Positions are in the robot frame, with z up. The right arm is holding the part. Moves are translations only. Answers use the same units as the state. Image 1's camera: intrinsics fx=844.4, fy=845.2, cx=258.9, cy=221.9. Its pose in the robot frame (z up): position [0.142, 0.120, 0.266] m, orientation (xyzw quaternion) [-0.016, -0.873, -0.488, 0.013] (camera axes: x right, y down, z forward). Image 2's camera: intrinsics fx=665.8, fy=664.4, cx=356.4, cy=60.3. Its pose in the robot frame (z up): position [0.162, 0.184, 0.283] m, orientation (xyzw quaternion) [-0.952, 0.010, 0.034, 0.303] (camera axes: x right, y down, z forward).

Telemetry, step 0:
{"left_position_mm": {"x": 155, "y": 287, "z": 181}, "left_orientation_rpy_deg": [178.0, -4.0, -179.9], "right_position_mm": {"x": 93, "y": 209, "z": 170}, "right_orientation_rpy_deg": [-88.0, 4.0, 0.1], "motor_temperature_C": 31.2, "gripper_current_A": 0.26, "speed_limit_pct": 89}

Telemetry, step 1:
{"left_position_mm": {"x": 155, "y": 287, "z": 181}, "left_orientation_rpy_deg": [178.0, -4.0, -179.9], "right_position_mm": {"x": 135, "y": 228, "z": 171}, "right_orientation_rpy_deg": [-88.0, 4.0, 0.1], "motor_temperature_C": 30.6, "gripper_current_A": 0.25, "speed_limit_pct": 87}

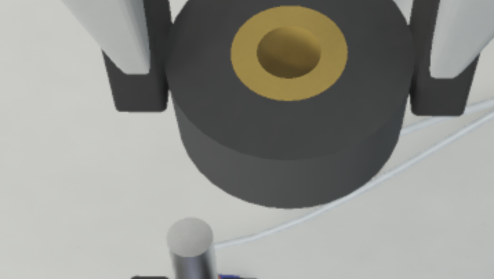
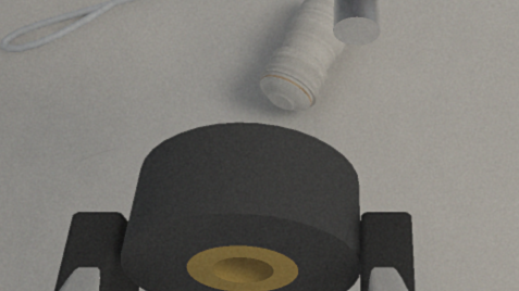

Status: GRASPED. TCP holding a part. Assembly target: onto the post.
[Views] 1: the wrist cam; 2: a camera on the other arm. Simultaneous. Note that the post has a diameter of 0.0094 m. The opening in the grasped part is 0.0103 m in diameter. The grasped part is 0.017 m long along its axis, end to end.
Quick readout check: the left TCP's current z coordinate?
181
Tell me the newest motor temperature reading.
30.6 C
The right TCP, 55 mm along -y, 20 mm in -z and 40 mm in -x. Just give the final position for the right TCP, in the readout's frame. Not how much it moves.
{"x": 95, "y": 173, "z": 151}
